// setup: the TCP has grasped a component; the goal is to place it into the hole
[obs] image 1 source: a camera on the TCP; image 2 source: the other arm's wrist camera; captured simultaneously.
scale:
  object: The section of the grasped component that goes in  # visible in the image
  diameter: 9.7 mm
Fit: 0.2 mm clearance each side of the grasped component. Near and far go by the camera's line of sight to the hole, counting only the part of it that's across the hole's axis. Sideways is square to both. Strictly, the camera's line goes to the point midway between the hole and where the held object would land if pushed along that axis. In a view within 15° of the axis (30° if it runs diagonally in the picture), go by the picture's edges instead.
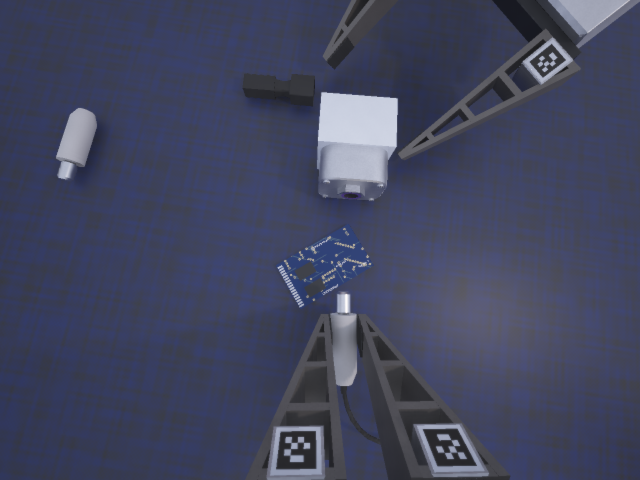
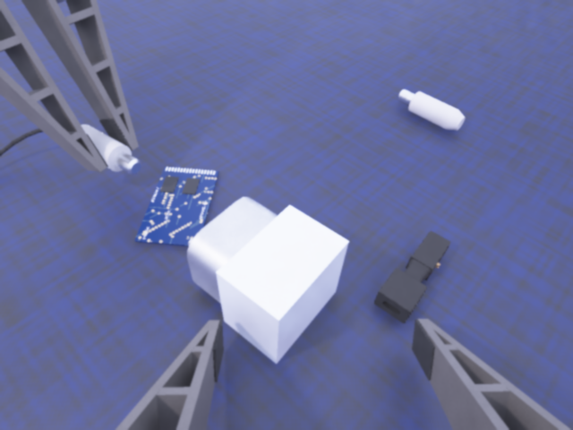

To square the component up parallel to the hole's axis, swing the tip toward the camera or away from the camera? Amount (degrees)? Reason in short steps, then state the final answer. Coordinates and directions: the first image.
If it were straight, the component would be seen about 91° from end-on
It's seen about 93° from end-on
Its rear end leans 93 - 91 = 2° away from the camera, so its tip points toward the camera
=> Away, 2°
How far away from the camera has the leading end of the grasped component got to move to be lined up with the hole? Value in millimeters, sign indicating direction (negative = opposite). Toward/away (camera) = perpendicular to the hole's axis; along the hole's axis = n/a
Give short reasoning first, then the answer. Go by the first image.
The first image: tip at (343, 291), hole at (351, 195)
The second image: tip at (136, 168), hole at (214, 230)
Let g be the gap along the axis, d the offset away from the first image's camera, and s the offset to the right in the first image
s ≈ -1.6 mm
In the first image it looks 60.5 mm out along the axis: 0.95 g + 0.31 d = 60.5
In the second image it looks 57.2 mm out along the axis: 0.87 g - 0.42 d + 0.27 s = 57.2
Solving: g = 64.7 mm, d = -3.2 mm
=> 3.2
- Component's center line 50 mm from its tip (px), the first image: (343, 374)
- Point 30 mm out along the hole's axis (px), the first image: (348, 239)
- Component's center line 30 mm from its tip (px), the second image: (102, 148)
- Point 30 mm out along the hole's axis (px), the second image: (175, 202)
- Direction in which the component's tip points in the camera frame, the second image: [0.82, 0.44, -0.37]
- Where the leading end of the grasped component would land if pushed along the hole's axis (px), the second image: (216, 224)
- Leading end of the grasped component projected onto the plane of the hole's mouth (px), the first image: (348, 194)
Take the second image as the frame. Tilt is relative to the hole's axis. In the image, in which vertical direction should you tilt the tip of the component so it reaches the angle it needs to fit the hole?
Down
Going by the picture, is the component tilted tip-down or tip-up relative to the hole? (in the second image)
tip-up
